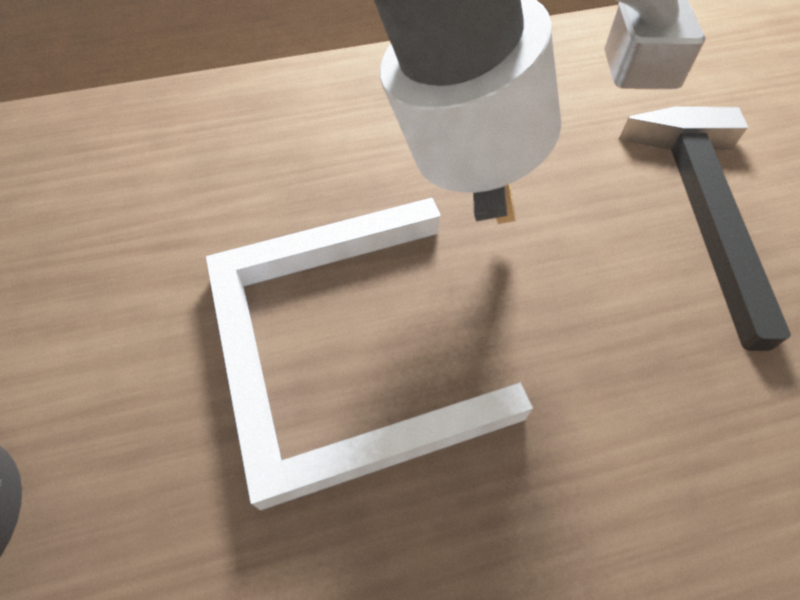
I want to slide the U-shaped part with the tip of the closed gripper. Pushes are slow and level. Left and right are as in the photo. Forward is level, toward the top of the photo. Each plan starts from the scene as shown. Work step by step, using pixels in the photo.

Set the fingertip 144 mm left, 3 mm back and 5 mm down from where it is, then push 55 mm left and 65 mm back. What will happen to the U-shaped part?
Center of mass: [325, 343]
Path: [280, 226] to [172, 314]
Looking along the push, its line passes 78 mm right of the center of mass.
Pushing on the right turns it counterclockwise.
Answer: It slides, and turns counterclockwise by about 15° (seen from above).

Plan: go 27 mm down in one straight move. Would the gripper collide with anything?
Path of the gripper's tip: [506, 216] to [499, 242]
Height above the table: 19 mm to -8 mm
After 18 mm, a finger hits the table at [493, 235].
Answer: Yes.

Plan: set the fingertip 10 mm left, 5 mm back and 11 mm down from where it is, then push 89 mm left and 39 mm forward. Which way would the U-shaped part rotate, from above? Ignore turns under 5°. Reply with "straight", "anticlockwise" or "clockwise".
Center of mass: [325, 343]
Path: [488, 233] to [353, 187]
Looking along the push, its line passes 113 mm right of the center of mass.
Pushing on the right turns it counterclockwise.
Answer: anticlockwise

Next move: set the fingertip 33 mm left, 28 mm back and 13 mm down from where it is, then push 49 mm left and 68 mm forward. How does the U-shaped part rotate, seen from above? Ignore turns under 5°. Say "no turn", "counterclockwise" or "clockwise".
Center of mass: [325, 343]
Path: [455, 264] to [379, 183]
Looking along the push, its line passes 96 mm right of the center of mass.
Pushing on the right turns it counterclockwise.
Answer: counterclockwise

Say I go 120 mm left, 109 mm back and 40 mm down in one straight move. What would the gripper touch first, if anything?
Path of the gripper's tip: [506, 216] to [311, 404]
Height above the table: 19 mm to -21 mm
After 73 mm, a finger hits the table at [416, 297].
Answer: The table

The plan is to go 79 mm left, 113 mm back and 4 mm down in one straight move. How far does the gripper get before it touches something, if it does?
Path of the gripper's tip: [506, 216] to [378, 388]
Height above the table: 19 mm to 15 mm
Nothing is in the way.
Answer: All the way

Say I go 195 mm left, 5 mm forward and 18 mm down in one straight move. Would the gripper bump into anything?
Path of the gripper's tip: [506, 216] to [209, 229]
Height above the table: 19 mm to 1 mm
After 36 mm, a finger hits the U-shaped part at [439, 215].
Answer: Yes.
